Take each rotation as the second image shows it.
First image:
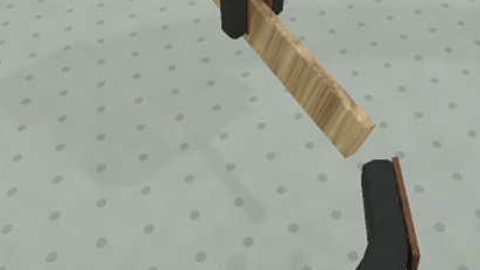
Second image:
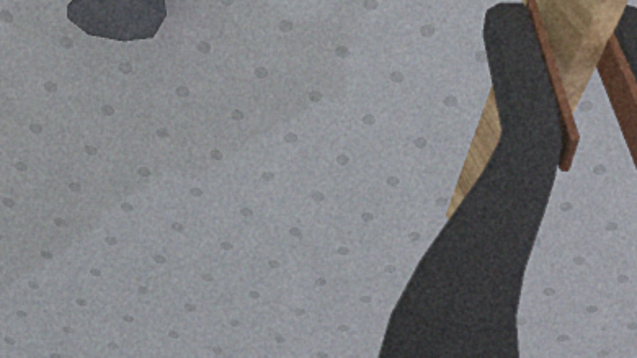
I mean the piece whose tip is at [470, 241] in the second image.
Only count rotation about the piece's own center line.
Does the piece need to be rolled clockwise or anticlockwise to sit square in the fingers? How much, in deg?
clockwise, 19.6°
